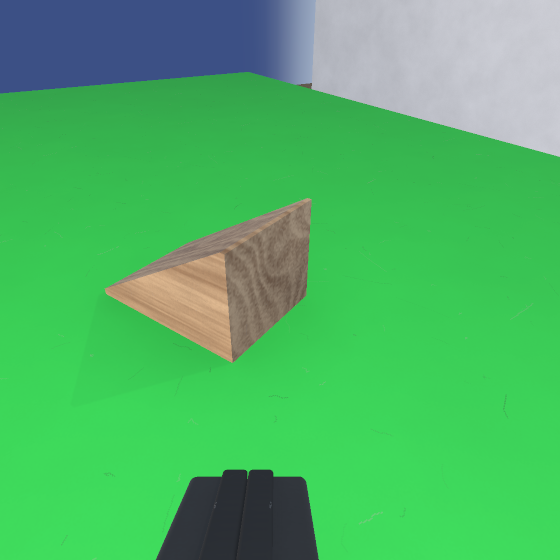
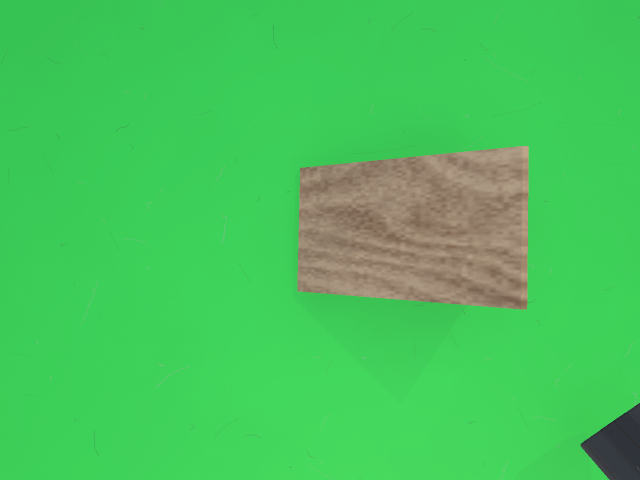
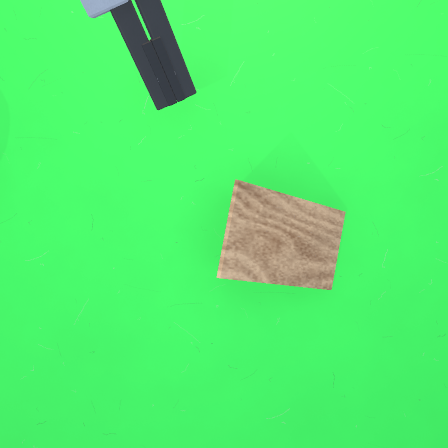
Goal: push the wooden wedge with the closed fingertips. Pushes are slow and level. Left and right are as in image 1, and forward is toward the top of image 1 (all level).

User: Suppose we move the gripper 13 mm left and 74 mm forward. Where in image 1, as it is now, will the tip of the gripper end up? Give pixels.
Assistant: (225, 305)

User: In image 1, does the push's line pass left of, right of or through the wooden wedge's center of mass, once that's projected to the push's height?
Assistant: Through it

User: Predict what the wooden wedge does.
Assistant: It slides along with almost no turn.
